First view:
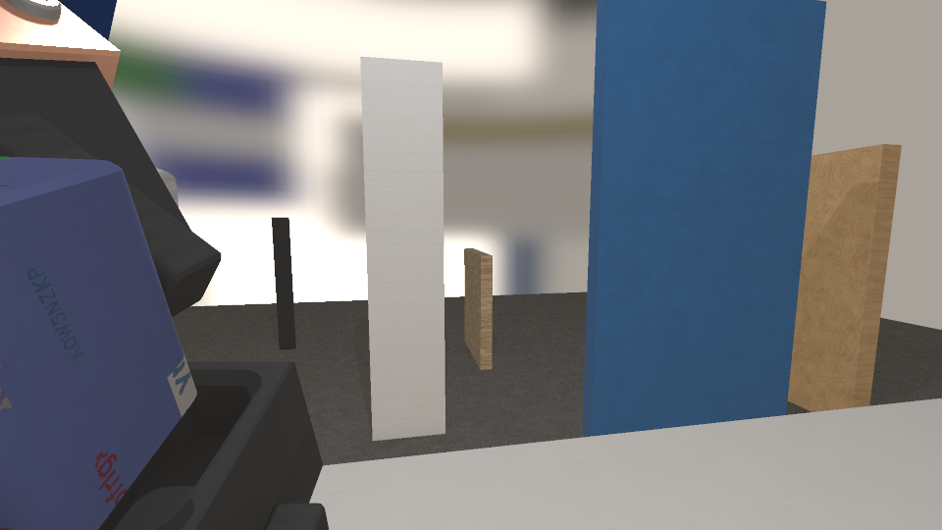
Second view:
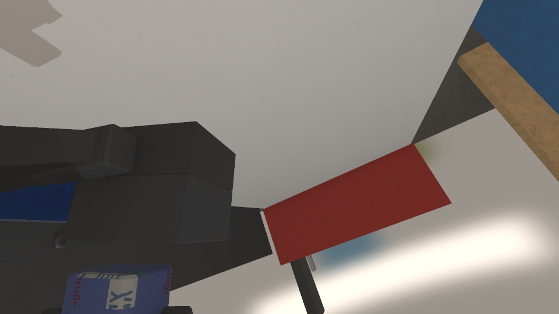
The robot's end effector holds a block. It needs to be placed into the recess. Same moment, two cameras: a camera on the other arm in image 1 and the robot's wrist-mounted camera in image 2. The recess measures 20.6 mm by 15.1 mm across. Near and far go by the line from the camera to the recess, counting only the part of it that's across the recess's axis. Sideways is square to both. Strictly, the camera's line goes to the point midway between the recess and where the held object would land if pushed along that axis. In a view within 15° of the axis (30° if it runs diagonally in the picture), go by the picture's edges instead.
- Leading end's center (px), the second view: (124, 268)
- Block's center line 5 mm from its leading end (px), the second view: (120, 291)
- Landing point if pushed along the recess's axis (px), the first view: (108, 505)
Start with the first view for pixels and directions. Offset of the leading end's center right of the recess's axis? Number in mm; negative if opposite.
-6.2
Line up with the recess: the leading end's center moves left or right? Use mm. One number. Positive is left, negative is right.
-6.2
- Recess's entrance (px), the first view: (156, 437)
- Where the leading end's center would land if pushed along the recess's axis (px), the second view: (130, 239)
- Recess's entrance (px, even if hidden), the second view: (155, 240)
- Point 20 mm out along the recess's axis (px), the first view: (81, 302)
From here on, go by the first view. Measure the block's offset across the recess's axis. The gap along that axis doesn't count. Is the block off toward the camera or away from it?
toward
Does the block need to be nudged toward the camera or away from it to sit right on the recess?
Away from it
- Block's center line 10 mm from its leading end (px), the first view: (31, 383)
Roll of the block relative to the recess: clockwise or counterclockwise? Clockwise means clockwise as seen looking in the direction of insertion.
Counterclockwise
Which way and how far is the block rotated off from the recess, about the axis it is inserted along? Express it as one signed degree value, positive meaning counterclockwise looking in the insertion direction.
+5°
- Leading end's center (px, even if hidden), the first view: (77, 462)
